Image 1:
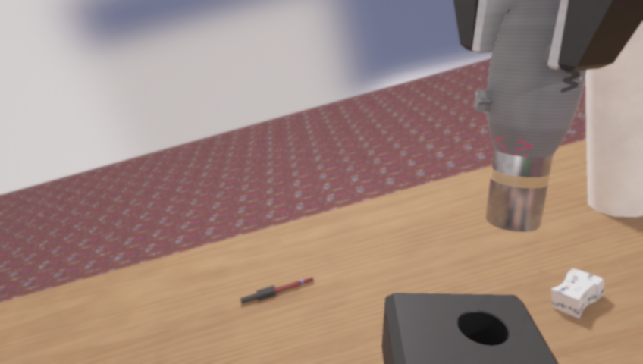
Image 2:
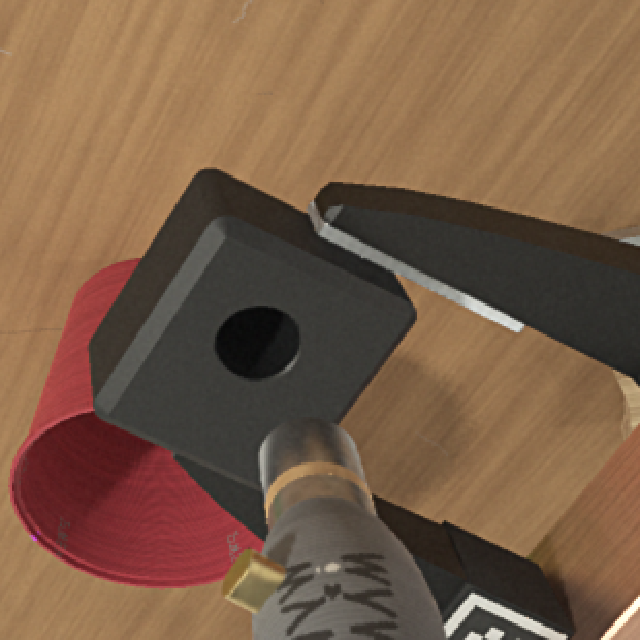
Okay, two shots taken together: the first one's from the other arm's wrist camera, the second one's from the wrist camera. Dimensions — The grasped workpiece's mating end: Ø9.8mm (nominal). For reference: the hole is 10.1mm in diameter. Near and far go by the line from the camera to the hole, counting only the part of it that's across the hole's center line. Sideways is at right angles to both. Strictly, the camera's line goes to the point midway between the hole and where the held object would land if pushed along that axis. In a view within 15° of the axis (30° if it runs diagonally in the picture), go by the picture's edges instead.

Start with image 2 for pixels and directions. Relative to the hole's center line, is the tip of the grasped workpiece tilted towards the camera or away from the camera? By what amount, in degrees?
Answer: Away, 5°
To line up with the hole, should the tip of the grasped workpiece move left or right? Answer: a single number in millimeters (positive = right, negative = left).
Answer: -1.1
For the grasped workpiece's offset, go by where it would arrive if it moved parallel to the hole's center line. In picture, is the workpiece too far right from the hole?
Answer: Yes
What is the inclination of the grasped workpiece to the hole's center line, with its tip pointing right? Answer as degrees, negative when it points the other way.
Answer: 4
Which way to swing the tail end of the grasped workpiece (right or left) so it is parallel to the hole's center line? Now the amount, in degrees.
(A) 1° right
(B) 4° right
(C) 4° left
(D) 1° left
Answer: B
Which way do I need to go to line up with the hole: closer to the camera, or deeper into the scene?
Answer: Deeper into the scene.
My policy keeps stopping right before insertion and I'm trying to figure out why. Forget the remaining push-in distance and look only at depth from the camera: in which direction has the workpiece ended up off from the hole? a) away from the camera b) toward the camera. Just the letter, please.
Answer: b
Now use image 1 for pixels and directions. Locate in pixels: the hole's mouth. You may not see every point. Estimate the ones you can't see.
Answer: [483, 326]
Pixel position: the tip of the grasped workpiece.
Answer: [512, 222]
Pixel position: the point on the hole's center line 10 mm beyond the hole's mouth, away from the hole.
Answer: [490, 288]
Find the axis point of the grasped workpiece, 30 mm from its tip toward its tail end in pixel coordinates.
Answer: [537, 56]
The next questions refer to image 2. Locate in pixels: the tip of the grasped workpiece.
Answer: [307, 457]
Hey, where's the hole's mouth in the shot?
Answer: [258, 344]
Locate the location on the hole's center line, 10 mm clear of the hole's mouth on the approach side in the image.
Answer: [273, 390]
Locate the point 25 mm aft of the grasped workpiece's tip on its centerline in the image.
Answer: [345, 627]
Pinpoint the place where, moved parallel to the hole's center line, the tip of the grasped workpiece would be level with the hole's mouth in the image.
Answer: [263, 330]
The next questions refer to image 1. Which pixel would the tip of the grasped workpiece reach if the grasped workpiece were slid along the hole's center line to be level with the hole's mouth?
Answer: [491, 325]
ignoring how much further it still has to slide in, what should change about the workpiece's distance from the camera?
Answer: make it closer
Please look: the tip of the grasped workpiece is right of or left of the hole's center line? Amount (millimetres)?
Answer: Right, 1.6 mm
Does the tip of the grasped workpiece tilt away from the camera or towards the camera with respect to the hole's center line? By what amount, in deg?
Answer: Towards, 6°
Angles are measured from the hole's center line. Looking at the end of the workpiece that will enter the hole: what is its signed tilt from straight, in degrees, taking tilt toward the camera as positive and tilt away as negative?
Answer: 6°
